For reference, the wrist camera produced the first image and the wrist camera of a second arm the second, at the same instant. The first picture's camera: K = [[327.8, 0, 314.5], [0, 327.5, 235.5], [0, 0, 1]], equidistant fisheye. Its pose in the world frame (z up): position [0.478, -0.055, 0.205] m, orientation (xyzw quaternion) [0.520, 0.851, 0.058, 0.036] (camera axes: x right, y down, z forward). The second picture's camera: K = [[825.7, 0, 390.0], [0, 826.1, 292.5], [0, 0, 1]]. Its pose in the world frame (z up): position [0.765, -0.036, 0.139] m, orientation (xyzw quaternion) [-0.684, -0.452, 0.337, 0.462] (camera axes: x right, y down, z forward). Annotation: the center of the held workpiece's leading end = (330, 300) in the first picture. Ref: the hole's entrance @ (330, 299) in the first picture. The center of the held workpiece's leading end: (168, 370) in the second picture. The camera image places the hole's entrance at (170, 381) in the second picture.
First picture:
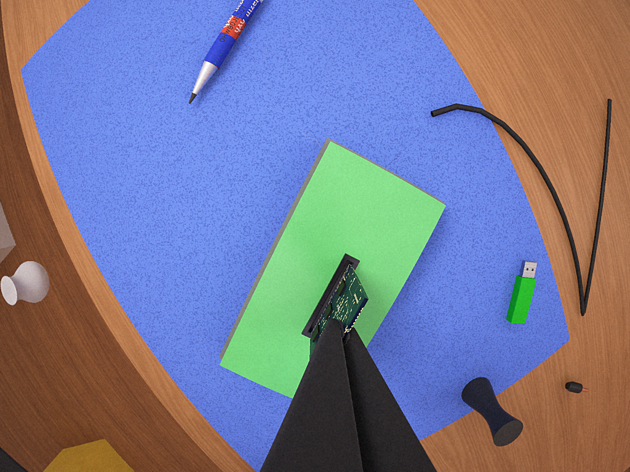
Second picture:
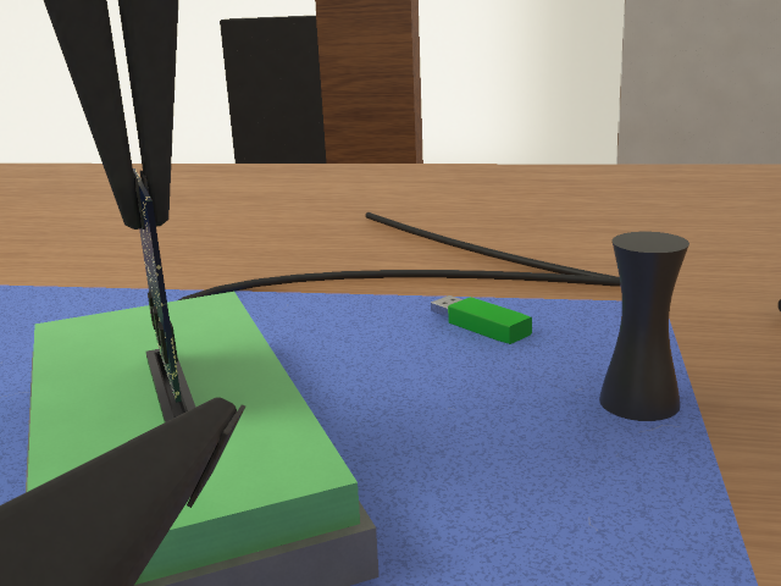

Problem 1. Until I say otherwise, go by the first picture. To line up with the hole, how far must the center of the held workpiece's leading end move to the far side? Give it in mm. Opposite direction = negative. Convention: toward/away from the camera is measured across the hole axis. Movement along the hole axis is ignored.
+0.3
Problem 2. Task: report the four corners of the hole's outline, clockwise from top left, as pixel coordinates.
(347, 261), (352, 263), (313, 334), (308, 332)
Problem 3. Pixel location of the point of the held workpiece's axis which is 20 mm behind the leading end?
(332, 313)
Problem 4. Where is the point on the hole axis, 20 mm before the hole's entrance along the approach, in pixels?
(331, 311)
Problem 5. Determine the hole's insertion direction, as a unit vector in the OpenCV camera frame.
[0.00, -0.14, 0.99]
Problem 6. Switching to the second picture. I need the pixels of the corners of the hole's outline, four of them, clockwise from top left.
(156, 352), (165, 351), (186, 414), (175, 416)
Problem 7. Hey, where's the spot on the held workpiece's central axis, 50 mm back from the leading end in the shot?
(144, 209)
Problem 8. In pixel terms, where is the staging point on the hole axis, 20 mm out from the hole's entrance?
(160, 320)
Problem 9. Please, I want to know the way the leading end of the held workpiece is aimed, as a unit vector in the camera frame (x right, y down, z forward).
[0.04, 0.94, 0.34]
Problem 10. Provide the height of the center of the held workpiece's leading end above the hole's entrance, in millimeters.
3.4 mm
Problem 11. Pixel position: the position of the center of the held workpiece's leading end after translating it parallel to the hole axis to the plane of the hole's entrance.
(169, 380)
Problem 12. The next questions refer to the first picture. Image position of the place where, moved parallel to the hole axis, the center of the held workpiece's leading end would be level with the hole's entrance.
(330, 298)
